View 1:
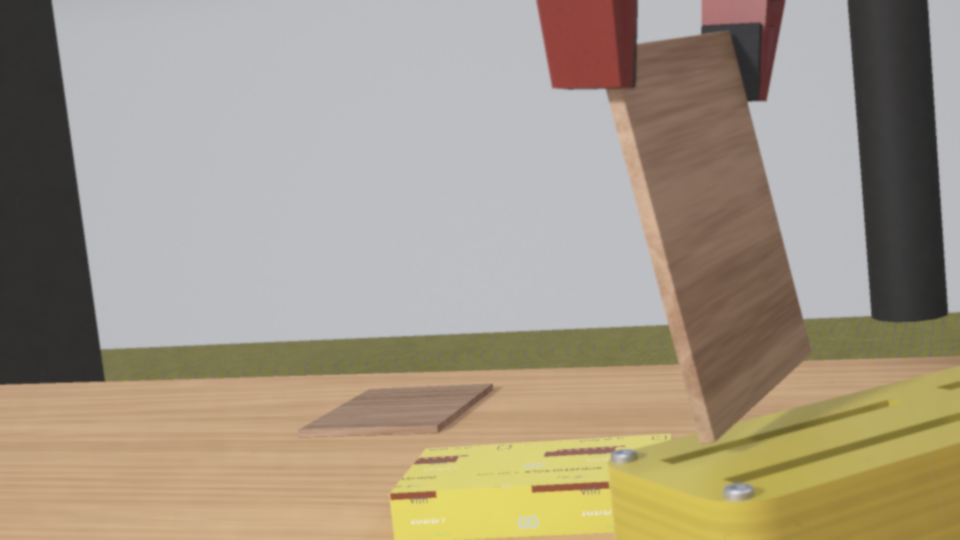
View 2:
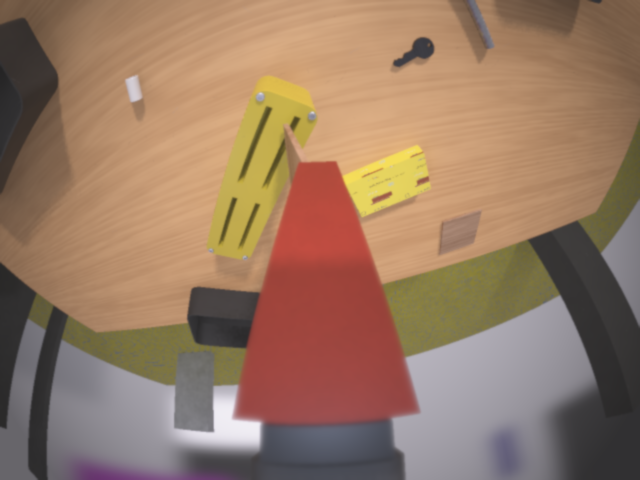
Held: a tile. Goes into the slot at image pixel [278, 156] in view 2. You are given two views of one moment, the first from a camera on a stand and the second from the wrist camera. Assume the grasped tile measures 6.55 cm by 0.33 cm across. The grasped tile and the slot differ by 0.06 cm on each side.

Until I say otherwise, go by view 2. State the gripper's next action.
Tilt the tile's rear end 8° left and 5° away from the camera, pivoting on its leading end. Turn it 29° clockwise, as seen from its rear end. Shift the tile 8.0 mm left and 5.2 mm toward the camera. Then guide it straight in.

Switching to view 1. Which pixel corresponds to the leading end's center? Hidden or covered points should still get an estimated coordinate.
(761, 394)

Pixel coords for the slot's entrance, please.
(787, 429)

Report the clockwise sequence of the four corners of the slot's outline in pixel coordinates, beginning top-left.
(659, 460), (888, 399), (903, 402), (672, 464)

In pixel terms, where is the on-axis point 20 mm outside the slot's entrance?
(780, 340)

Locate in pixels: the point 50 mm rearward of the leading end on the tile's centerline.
(706, 182)

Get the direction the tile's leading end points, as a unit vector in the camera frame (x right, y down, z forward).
[0.27, 0.96, 0.08]

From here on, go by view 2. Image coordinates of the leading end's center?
(290, 166)

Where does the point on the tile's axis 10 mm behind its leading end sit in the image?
(292, 172)

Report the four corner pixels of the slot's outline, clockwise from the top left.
(294, 115), (300, 118), (266, 190), (261, 188)

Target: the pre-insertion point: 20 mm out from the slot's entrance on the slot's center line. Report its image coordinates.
(278, 170)

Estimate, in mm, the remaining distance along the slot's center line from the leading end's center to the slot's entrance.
6.4 mm

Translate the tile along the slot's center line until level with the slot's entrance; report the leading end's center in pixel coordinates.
(290, 161)

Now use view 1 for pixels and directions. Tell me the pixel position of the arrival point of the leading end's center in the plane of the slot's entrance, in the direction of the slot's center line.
(763, 421)

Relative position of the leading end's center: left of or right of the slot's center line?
Left

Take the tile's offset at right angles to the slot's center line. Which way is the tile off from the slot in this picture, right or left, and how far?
Left, 5.1 mm

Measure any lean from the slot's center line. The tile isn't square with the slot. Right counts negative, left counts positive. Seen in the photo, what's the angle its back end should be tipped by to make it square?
-9°

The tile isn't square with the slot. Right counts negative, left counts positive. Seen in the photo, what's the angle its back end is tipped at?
9°
